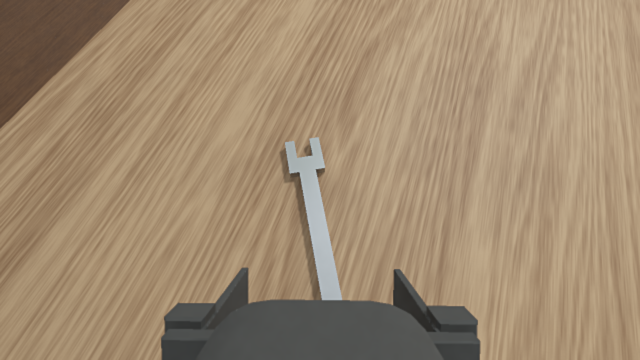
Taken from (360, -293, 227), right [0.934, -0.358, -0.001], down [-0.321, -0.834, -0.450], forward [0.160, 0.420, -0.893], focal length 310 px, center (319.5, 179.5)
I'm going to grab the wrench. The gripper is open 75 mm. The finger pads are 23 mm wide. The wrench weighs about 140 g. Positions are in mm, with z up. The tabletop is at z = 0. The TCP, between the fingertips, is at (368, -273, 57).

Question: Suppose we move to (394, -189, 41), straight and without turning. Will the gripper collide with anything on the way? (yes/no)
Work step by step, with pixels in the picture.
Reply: Path of the gripper's tip: (320, 288) to (311, 160)
Height above the table: 57 mm to 41 mm
Nothing is in the way.
Answer: no
